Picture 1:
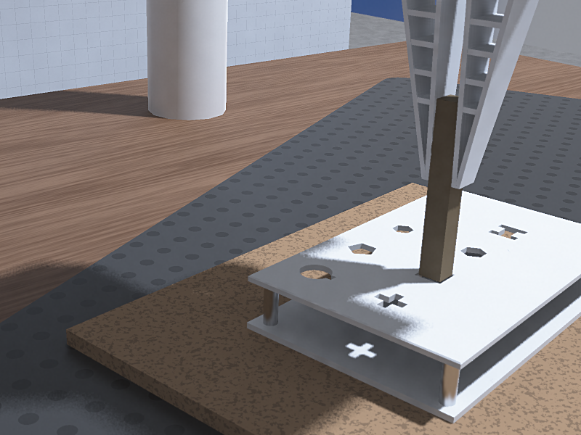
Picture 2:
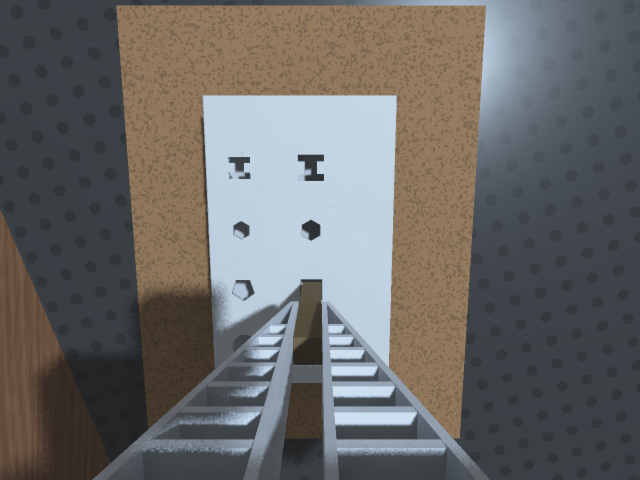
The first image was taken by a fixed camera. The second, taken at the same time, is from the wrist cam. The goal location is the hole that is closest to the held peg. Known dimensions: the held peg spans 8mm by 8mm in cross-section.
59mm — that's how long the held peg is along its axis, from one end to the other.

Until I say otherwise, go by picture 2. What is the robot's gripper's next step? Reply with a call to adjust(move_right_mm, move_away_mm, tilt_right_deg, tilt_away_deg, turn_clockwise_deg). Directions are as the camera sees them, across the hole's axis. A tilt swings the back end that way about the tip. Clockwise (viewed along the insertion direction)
adjust(-0.4, -0.3, 0, 0, 0)
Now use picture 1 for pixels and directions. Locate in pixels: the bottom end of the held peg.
(435, 275)
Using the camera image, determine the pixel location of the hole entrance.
(434, 274)
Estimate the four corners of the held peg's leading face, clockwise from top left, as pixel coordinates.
(418, 275), (431, 267), (452, 275), (439, 282)
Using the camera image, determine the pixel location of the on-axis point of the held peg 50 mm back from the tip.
(451, 128)
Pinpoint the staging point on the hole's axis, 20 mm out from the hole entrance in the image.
(441, 218)
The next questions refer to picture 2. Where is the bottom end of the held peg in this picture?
(312, 290)
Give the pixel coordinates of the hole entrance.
(311, 289)
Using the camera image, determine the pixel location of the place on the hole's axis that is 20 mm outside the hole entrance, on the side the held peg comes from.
(310, 304)
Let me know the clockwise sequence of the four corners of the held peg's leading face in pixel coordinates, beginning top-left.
(302, 281), (321, 281), (321, 299), (302, 299)
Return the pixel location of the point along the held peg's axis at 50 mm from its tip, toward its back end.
(308, 337)
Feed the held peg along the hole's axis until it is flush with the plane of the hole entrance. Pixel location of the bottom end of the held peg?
(312, 290)
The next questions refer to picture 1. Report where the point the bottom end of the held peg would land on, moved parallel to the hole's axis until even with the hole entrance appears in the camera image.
(435, 275)
